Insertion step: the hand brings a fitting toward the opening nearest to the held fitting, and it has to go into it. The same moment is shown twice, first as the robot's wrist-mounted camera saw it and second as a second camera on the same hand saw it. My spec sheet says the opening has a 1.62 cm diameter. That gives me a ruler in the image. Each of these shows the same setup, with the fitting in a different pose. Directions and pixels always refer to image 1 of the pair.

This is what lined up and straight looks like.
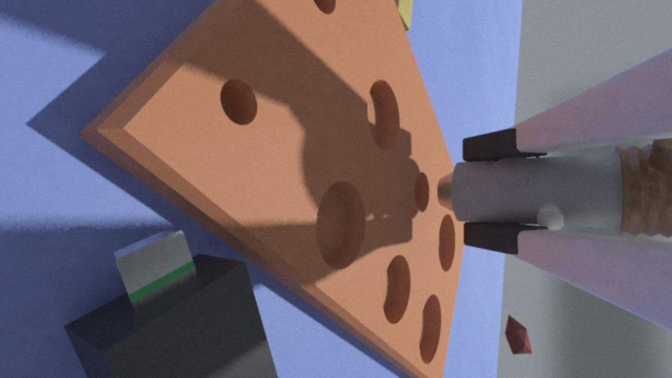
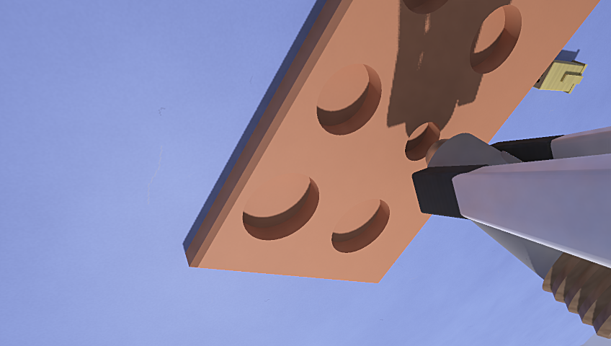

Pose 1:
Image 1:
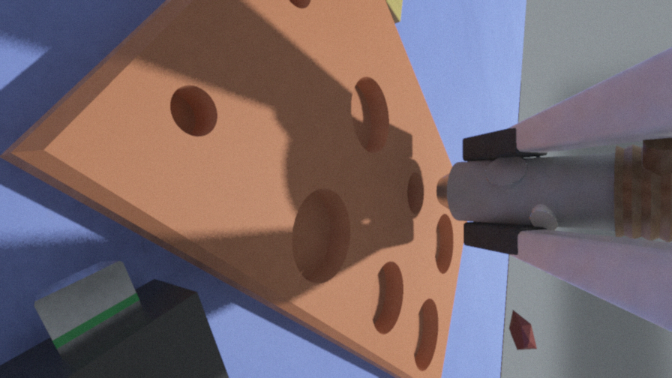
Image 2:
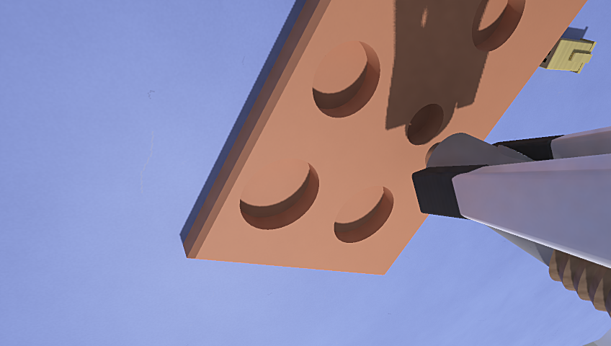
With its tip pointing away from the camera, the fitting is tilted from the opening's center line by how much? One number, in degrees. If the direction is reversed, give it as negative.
7

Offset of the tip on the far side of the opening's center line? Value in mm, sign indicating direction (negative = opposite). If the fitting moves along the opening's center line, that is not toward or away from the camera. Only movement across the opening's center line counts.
9.2

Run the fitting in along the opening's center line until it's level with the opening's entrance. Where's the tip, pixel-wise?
(424, 191)

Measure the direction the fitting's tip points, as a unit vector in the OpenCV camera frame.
[-0.73, 0.00, 0.68]

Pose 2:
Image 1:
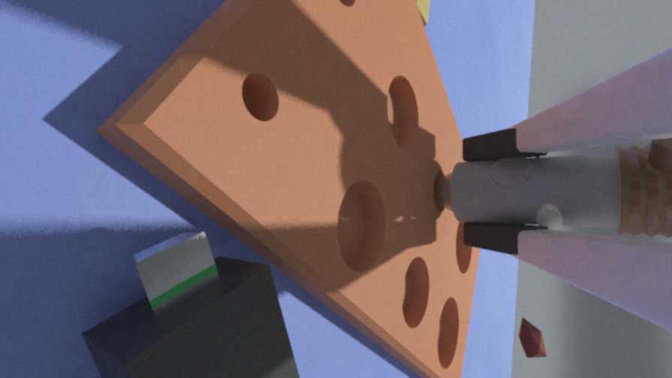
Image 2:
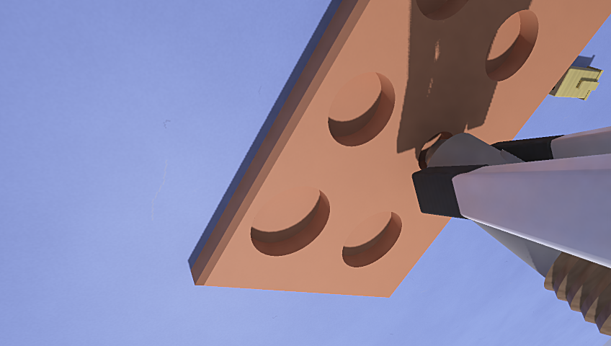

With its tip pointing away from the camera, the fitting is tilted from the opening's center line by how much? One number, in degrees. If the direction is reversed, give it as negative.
0

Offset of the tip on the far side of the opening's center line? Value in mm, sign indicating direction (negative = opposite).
0.0

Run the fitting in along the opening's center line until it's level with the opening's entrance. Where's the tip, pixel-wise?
(440, 191)

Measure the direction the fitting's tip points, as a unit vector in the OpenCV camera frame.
[-0.81, 0.01, 0.59]

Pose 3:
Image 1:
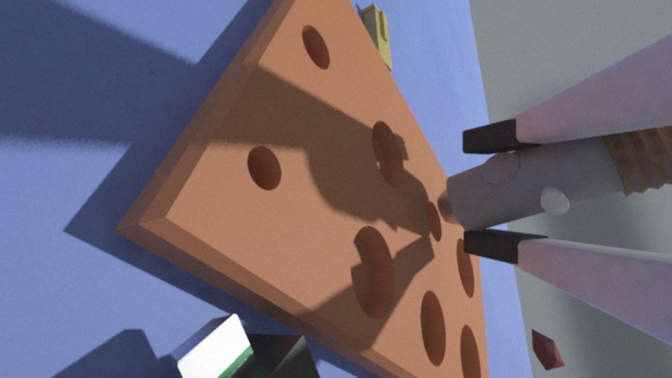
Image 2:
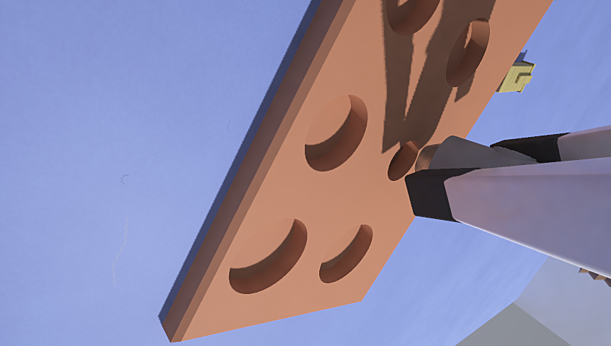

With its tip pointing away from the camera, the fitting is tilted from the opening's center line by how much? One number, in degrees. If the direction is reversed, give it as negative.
5

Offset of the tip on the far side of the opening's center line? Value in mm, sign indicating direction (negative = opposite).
-1.8

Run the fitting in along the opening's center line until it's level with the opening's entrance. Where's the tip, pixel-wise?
(431, 212)

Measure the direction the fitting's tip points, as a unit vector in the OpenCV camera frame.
[-0.74, 0.35, 0.58]

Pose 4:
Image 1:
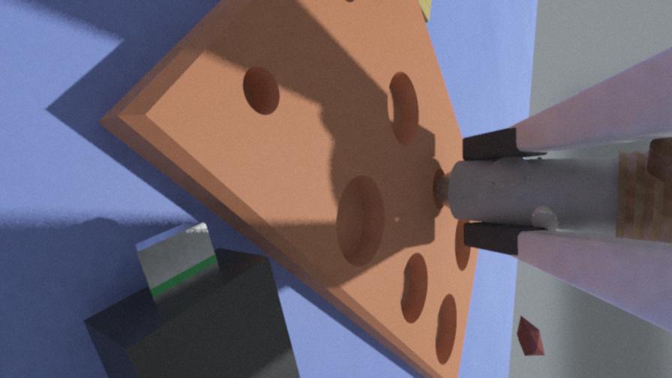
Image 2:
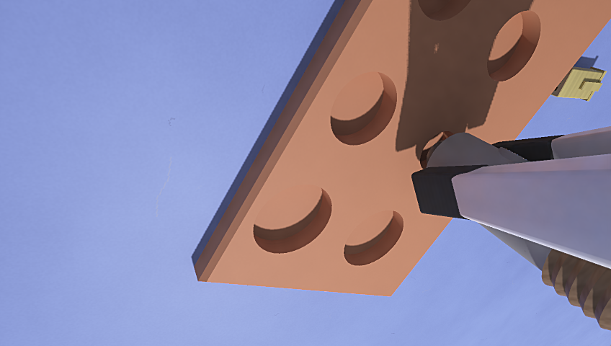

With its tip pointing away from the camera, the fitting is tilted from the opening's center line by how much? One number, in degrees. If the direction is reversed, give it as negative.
4

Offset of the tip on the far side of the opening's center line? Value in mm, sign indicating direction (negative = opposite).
0.5

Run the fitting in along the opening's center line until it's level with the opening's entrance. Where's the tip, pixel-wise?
(440, 189)

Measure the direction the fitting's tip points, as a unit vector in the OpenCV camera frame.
[-0.76, -0.03, 0.65]
